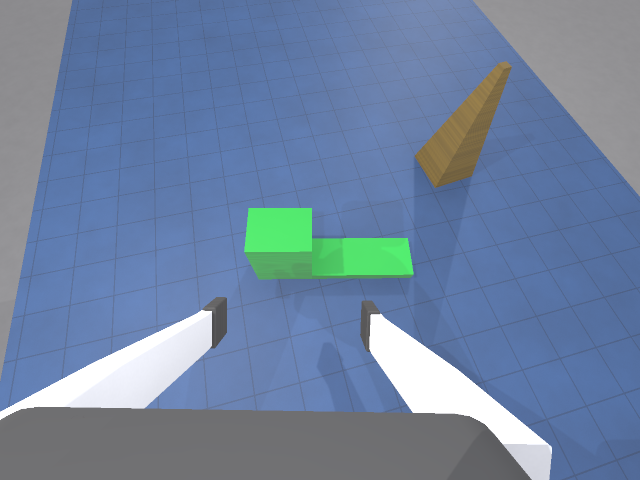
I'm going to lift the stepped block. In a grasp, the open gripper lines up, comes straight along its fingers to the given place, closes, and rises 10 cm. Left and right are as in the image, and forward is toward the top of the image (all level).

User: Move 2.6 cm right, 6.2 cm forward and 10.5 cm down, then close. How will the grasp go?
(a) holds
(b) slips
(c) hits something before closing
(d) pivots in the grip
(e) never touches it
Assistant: c

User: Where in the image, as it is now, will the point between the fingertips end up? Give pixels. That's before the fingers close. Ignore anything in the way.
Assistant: (329, 272)
